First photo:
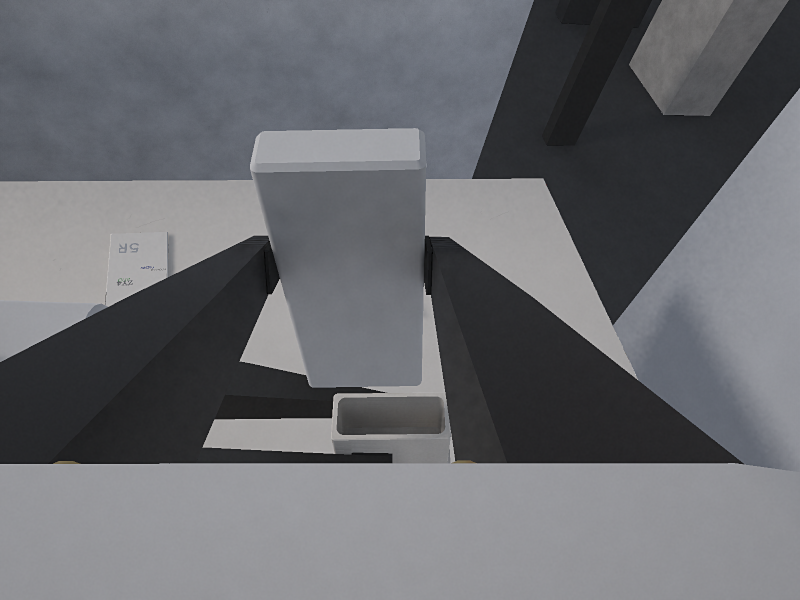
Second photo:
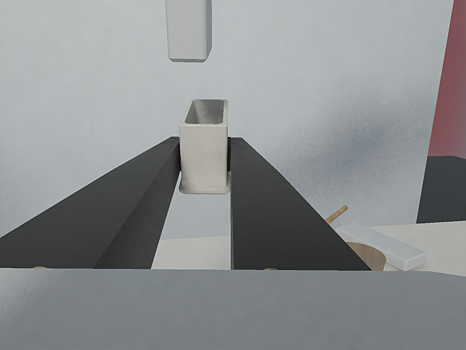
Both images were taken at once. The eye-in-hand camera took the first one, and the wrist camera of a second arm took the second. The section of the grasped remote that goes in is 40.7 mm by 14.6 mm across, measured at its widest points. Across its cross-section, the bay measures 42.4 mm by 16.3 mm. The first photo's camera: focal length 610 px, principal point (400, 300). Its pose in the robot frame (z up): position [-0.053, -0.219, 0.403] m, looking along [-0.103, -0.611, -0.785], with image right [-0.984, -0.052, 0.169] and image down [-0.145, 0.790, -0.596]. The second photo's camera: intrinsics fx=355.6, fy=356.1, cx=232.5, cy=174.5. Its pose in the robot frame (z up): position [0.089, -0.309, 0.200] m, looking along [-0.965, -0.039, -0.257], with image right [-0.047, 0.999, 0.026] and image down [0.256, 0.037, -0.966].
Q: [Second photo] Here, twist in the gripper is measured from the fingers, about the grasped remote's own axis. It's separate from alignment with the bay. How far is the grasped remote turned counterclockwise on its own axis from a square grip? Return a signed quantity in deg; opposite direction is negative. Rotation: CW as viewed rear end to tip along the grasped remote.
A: 0

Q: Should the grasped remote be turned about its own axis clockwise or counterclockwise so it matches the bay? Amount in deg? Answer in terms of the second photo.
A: 0 deg

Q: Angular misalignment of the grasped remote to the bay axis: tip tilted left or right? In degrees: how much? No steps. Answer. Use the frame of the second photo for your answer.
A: 0 deg

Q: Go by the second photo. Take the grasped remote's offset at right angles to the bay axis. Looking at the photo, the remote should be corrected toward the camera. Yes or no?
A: No

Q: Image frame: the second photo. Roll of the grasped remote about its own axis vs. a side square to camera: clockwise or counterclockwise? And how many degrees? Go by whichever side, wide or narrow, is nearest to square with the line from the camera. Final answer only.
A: clockwise, 6 deg

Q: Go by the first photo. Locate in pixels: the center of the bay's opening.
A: (390, 415)

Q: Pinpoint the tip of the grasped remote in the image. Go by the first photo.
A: (365, 371)

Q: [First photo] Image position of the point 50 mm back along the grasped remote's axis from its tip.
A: (355, 285)

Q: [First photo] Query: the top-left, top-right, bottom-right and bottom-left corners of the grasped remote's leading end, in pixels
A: (315, 358), (416, 356), (417, 384), (313, 386)

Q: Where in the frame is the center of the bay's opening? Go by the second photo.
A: (206, 110)

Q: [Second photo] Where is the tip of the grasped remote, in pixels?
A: (192, 55)

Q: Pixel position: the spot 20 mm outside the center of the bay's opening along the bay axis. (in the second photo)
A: (205, 66)

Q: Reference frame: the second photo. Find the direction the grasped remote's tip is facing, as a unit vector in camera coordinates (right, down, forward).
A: [-0.02, 0.90, 0.43]

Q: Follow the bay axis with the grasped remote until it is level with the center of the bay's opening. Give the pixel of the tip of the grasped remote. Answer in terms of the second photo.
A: (194, 115)

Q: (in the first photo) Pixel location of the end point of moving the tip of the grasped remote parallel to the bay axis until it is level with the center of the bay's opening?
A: (369, 404)

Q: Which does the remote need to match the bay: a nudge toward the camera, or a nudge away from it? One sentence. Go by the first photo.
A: It needs a nudge toward the camera.

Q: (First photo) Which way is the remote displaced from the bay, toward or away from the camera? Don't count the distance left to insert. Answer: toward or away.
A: away
